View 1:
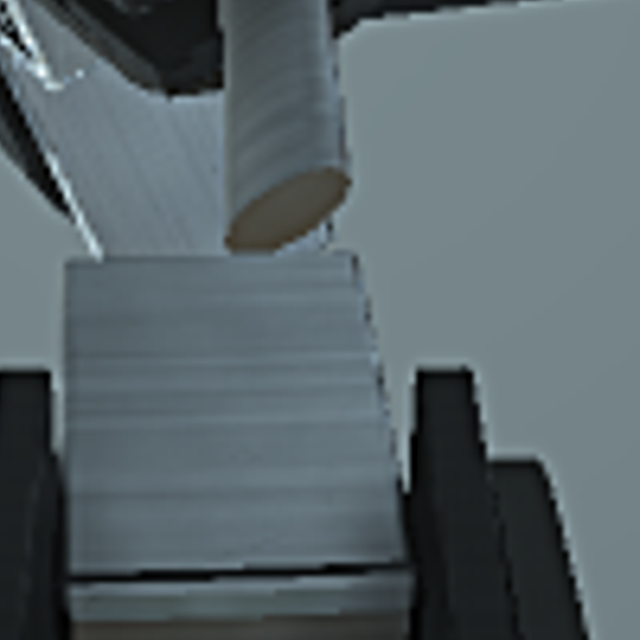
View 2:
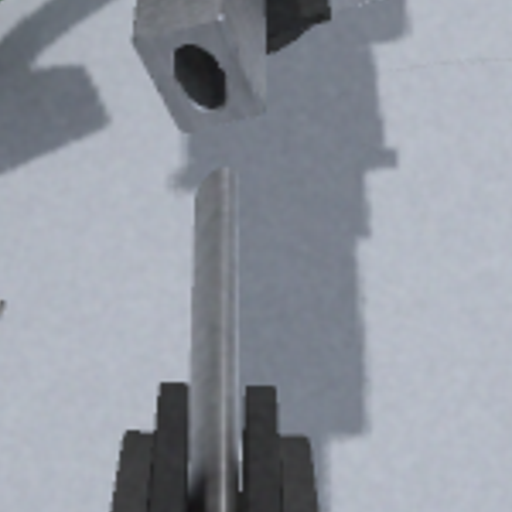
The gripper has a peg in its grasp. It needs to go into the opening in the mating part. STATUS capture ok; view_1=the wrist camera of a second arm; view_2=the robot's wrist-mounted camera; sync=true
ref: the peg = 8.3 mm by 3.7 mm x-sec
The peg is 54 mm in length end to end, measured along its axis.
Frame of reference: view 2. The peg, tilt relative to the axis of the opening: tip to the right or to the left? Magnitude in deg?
left, 1 degree
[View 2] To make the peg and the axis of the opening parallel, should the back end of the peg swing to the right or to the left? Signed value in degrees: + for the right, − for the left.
-1
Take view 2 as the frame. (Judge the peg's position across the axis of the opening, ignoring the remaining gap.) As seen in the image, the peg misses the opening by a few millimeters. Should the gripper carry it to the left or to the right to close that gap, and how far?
To the left, 2.0 mm
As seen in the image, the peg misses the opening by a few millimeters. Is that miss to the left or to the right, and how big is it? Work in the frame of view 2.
To the right, 2.0 mm
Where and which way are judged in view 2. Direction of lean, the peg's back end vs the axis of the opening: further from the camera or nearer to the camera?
further
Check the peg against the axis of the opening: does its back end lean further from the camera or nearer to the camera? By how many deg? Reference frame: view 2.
further, 3 degrees
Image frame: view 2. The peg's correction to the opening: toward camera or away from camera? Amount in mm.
Toward camera, 4.4 mm.
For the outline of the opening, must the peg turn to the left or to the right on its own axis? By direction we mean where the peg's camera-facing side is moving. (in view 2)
left
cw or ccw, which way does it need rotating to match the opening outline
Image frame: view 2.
ccw
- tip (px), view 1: (287, 212)
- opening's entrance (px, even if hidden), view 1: (210, 333)
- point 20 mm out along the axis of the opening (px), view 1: (194, 137)
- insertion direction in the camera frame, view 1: [0.05, 0.38, -0.92]
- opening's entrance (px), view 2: (200, 79)
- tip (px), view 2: (215, 192)
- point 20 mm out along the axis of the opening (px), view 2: (193, 227)
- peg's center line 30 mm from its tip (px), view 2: (212, 469)
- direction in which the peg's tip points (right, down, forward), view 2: [0.01, -0.72, 0.69]
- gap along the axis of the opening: 11.7 mm
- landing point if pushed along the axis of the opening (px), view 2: (218, 110)
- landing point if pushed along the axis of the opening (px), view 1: (305, 333)
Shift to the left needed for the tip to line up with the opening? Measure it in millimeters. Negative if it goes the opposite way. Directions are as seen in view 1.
4.8
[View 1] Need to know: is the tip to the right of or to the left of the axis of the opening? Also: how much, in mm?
right, 4.8 mm
